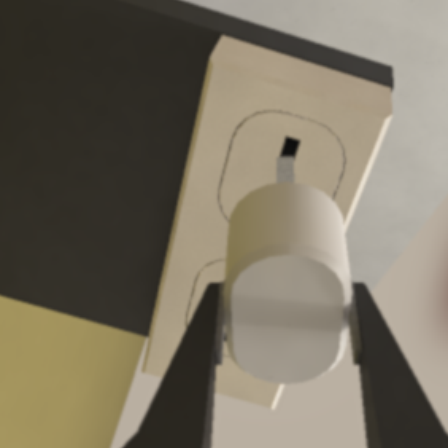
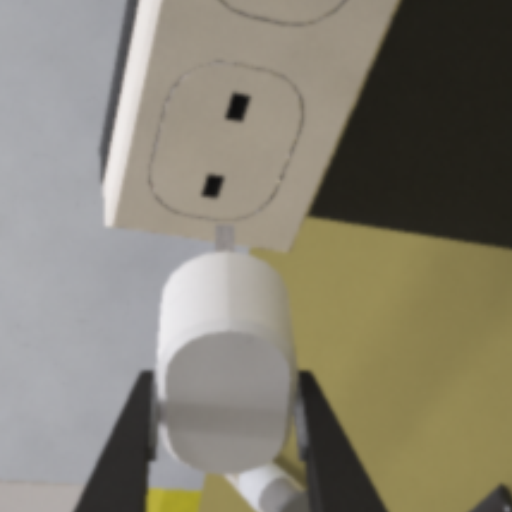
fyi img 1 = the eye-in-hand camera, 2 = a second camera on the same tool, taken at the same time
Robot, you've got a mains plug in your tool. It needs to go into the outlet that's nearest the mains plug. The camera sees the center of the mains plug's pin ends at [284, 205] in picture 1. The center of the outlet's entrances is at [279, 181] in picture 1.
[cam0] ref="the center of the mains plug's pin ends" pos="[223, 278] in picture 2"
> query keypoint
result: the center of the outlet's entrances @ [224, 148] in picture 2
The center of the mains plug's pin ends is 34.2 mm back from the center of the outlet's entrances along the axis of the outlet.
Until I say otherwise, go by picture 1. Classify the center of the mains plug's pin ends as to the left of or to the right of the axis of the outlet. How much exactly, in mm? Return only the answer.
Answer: right, 2.5 mm

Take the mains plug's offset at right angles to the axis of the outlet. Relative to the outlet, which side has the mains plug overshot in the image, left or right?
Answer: Right

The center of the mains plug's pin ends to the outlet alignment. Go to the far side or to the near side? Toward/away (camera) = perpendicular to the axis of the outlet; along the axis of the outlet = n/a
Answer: far side

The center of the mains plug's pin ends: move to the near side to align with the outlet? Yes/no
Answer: no

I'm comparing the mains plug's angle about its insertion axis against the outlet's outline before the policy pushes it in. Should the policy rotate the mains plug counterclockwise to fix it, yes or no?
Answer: No.

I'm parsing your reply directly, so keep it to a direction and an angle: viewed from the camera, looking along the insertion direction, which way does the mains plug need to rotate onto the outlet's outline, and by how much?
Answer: clockwise 15°

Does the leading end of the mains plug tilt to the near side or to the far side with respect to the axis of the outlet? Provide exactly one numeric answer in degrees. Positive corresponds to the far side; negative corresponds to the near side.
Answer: -5

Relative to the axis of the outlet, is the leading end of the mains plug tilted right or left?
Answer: left

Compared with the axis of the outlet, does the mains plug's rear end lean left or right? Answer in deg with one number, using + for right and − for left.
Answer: 7
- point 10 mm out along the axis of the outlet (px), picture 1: [276, 197]
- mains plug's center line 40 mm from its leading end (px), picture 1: [287, 320]
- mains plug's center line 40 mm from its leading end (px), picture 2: [226, 404]
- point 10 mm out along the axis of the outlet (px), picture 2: [230, 172]
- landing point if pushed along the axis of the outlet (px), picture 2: [206, 189]
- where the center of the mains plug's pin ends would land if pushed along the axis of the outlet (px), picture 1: [295, 146]
